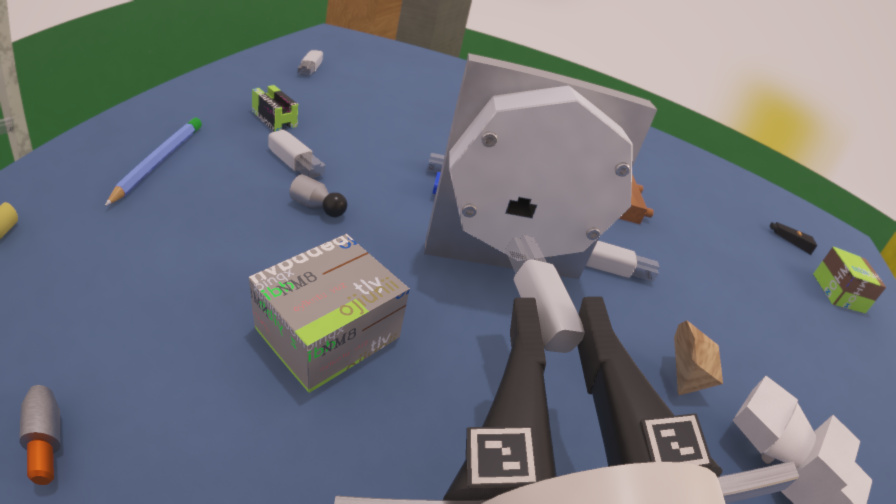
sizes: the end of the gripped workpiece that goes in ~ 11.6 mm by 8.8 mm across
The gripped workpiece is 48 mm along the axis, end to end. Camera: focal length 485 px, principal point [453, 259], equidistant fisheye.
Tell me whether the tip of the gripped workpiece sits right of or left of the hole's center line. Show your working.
Leading end at [521, 245], hole at [521, 209]
Gap along the axis ≈ 23.3 mm
Pushed straight in, it lands at [515, 211]
Its miss has a component of 6.6 px left
Scale that way ≈ 2.33 px/mm
Offset = 6.6 / 2.33 = 2.8 mm
Answer: left

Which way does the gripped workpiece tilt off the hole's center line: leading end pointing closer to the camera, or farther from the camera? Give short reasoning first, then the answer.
If it were straight, the gripped workpiece would be seen about 39° from end-on
It's seen about 46° from end-on
Its rear end leans 46 - 39 = 7° farther from the camera, so its leading end points closer to the camera
Answer: closer

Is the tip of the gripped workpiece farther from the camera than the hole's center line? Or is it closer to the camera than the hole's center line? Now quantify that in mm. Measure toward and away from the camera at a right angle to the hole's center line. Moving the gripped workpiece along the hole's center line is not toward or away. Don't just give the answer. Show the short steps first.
Leading end at [521, 245], hole at [521, 209]
Gap along the axis ≈ 23.3 mm
Pushed straight in, it lands at [515, 211]
Its miss has a component of 1.5 px farther from the camera
Scale that way ≈ 1.91 px/mm
Offset = 1.5 / 1.91 = 0.8 mm
Answer: farther, 0.8 mm

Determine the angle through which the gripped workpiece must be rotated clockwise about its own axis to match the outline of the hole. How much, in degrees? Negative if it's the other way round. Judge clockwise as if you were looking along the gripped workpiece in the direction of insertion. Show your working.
Across its leading end, its midline runs from [515, 253] to [526, 237]
Matched to the hole, that would run from [517, 254] to [524, 237]
So it's rolled about 14° clockwise
Answer: -14

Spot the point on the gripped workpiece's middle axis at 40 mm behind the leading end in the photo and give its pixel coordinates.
[557, 323]

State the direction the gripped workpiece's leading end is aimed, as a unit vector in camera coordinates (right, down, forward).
[-0.21, -0.67, 0.71]

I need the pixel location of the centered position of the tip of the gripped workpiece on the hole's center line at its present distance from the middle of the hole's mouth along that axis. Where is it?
[527, 242]
